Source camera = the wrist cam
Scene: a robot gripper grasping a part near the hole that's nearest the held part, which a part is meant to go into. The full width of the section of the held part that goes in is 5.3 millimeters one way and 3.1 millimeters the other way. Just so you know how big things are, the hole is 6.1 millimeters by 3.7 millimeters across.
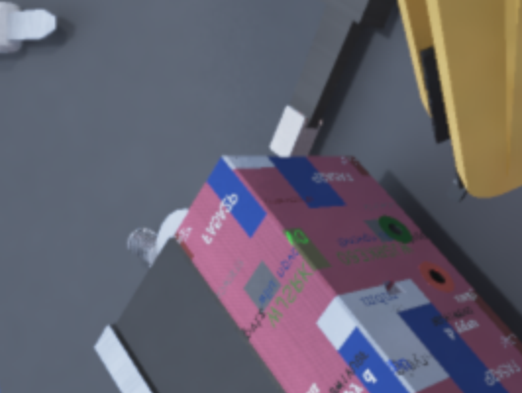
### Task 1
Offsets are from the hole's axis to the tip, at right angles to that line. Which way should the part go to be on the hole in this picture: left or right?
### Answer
right
